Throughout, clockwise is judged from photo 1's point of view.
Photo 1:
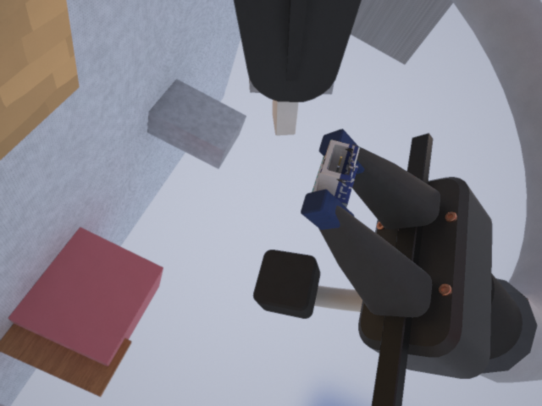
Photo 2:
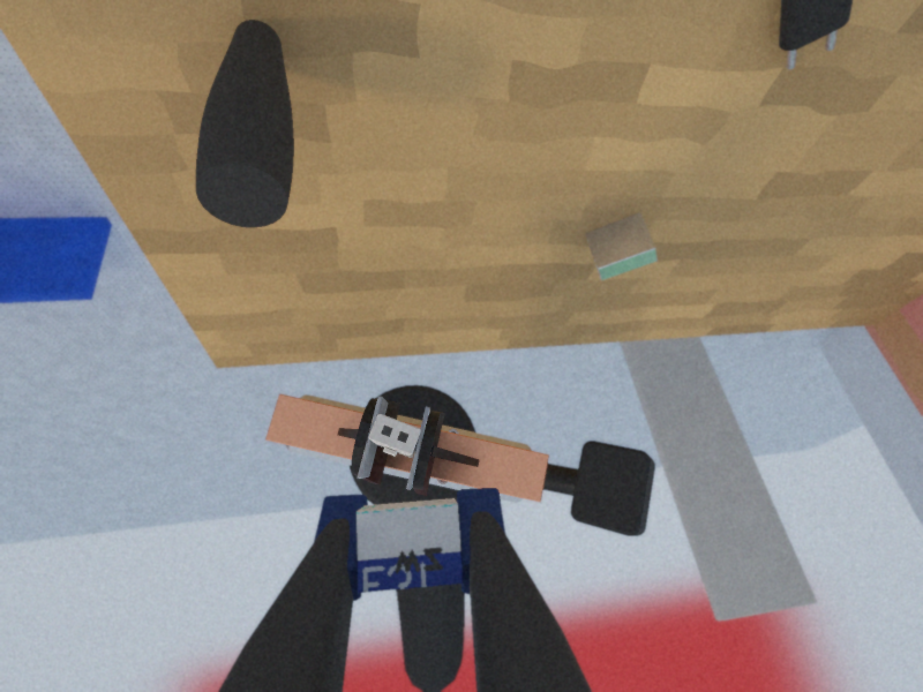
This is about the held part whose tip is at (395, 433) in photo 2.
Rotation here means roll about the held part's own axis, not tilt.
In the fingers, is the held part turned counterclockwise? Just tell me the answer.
yes
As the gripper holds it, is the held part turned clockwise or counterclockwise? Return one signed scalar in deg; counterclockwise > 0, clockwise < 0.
7.4
